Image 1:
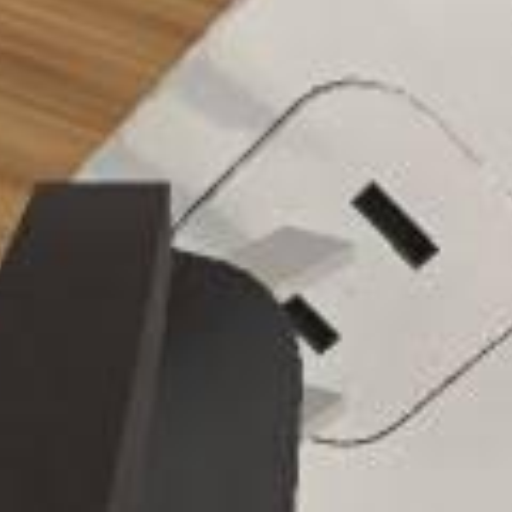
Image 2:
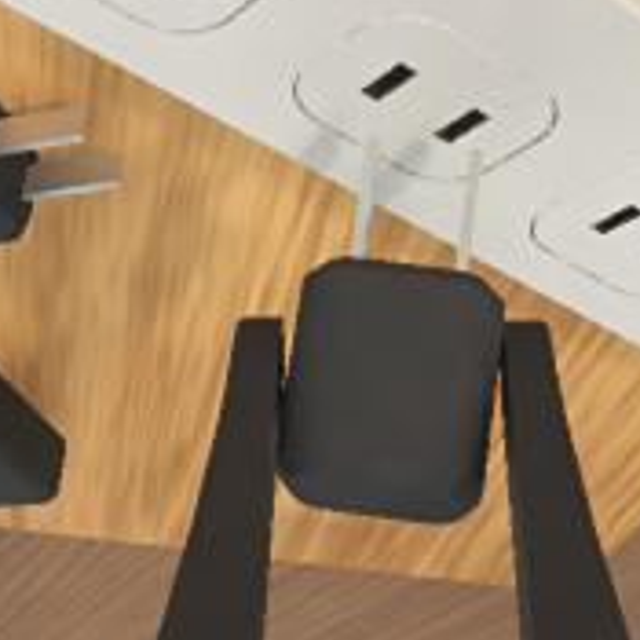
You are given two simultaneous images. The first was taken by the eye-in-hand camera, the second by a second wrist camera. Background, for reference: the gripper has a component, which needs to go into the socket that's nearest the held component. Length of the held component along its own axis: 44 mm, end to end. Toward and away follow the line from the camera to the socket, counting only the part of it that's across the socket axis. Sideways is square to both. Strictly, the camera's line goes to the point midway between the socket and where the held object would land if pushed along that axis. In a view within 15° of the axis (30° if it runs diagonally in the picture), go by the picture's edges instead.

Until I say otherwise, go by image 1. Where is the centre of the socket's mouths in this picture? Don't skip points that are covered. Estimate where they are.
(345, 270)
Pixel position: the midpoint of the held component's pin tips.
(318, 317)
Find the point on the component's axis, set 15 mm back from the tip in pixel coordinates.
(210, 383)
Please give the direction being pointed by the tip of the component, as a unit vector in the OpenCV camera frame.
[0.50, -0.22, 0.84]
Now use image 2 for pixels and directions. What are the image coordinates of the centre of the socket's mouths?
(426, 104)
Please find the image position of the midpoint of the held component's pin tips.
(425, 154)
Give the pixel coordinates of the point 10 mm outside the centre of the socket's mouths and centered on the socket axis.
(423, 168)
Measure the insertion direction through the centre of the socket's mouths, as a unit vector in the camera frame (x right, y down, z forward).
[0.04, -0.86, 0.50]
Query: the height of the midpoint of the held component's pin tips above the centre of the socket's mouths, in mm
8
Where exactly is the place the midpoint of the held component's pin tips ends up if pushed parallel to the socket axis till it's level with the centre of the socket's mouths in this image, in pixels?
(426, 100)
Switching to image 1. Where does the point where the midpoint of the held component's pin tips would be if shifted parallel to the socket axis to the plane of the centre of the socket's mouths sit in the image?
(354, 273)
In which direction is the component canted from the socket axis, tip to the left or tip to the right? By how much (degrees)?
11.6° right
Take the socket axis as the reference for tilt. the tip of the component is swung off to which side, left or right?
right
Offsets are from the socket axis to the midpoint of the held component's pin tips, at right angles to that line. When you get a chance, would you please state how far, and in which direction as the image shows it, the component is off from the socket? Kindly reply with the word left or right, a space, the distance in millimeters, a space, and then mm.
right 1 mm
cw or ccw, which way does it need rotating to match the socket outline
cw
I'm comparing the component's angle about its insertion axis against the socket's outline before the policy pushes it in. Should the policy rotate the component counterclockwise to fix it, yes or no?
No.
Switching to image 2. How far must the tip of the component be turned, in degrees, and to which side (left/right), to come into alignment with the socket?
5.7 degrees, left
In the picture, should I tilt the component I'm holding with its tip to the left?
Yes
